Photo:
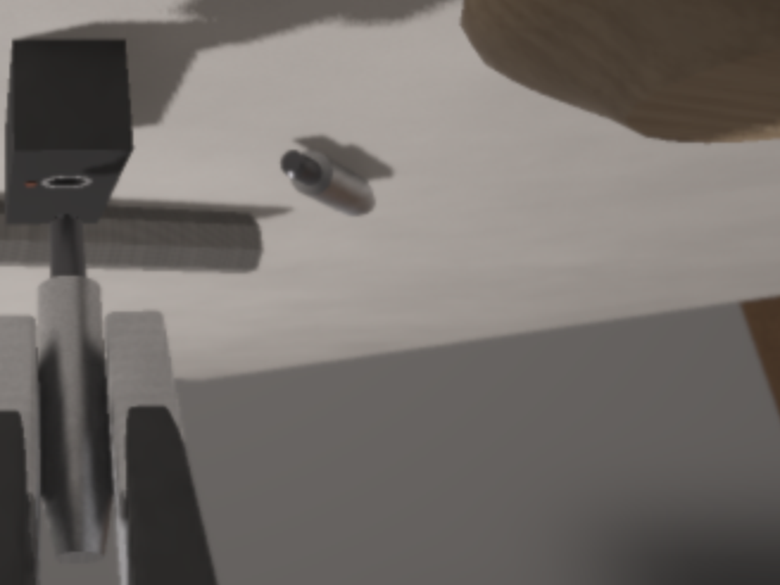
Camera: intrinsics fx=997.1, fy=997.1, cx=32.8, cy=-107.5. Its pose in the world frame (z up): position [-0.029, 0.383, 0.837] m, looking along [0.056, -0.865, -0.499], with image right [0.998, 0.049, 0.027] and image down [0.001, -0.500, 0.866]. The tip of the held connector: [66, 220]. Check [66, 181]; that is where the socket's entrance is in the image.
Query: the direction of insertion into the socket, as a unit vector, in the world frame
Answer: [0.00, 0.00, -1.00]
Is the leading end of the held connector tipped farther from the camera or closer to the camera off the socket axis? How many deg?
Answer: farther, 16°
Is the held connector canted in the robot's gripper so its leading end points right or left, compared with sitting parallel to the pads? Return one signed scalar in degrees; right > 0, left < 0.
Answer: 0
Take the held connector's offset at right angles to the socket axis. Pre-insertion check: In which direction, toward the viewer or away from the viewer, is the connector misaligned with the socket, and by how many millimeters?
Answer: Toward the viewer, 3.4 mm
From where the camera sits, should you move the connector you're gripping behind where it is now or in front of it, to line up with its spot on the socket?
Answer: Behind
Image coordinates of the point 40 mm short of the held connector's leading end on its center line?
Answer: [77, 512]
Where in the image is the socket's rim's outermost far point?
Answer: [66, 186]
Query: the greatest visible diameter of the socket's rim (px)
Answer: 38 px
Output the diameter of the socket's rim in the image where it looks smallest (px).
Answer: 9 px
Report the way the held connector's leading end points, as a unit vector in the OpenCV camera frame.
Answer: [-0.01, -0.70, 0.71]
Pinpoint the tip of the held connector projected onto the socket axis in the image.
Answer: [68, 224]
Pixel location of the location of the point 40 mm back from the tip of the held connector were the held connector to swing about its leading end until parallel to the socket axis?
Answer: [78, 521]
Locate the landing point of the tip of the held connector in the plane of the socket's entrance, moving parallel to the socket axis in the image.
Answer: [64, 176]
